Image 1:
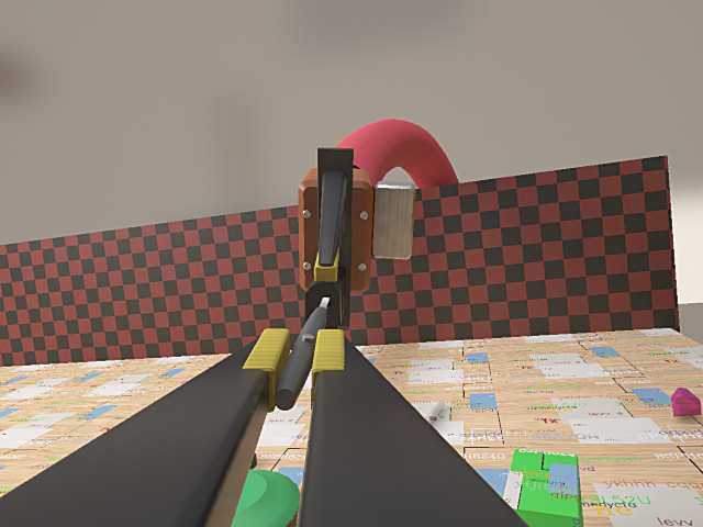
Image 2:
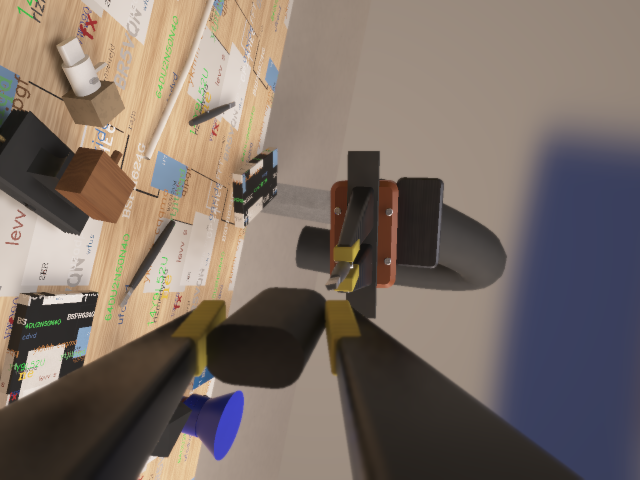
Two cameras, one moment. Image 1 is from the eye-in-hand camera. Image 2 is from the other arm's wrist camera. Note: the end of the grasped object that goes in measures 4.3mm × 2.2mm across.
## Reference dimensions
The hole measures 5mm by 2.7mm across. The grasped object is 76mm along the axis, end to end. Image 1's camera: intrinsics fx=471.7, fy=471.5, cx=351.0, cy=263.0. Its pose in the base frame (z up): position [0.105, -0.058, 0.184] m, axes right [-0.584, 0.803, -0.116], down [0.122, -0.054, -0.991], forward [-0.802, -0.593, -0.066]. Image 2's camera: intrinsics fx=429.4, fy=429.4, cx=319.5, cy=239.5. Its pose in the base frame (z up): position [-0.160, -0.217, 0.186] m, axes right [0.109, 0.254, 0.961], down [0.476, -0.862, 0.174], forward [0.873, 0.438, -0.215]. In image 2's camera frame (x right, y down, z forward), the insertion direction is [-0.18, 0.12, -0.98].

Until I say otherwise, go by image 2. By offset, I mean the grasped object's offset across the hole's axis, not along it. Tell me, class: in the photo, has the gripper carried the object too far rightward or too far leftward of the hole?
It has carried it too far rightward.

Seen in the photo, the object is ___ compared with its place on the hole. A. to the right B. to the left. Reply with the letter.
A

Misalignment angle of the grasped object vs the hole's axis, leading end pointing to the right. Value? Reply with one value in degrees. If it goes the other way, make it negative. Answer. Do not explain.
3

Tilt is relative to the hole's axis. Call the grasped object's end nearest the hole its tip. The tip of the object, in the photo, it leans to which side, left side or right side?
right

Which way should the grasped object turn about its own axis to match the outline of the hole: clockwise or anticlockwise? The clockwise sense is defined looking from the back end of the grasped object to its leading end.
anticlockwise

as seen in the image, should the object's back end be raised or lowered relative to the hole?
it should be raised.

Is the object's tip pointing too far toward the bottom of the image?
No
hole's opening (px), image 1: (326,300)
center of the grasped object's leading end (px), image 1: (325,302)
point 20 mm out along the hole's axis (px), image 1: (323,311)
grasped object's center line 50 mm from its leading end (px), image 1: (304,353)
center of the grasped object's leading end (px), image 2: (331,286)
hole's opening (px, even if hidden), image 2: (306,306)
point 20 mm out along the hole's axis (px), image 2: (318,290)
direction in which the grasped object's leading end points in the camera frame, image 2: [-0.14, 0.08, -0.99]
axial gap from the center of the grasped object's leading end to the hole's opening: 23.1 mm
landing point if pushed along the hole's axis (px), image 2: (319,305)
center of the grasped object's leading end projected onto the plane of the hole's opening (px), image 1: (328,290)

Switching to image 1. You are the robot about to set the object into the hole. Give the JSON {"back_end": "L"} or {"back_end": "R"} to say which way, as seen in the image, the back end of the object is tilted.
{"back_end": "L"}

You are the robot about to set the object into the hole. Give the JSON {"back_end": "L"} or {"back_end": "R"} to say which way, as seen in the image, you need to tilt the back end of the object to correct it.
{"back_end": "R"}

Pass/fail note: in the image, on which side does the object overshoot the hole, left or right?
Right

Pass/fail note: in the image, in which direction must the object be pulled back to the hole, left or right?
Left
